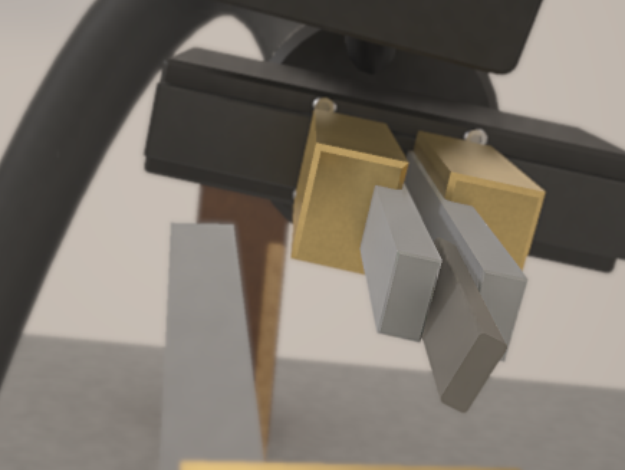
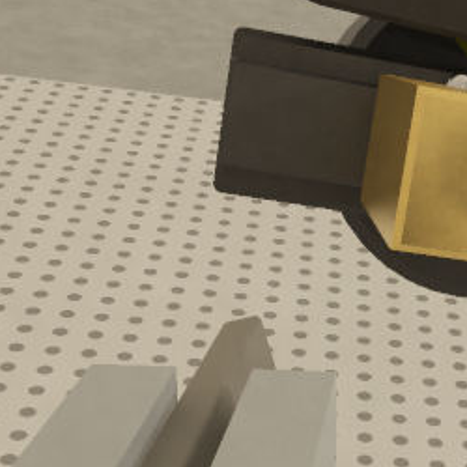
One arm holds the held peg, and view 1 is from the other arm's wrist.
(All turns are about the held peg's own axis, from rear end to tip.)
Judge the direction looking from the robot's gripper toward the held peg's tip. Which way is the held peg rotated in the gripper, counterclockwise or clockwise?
Counterclockwise
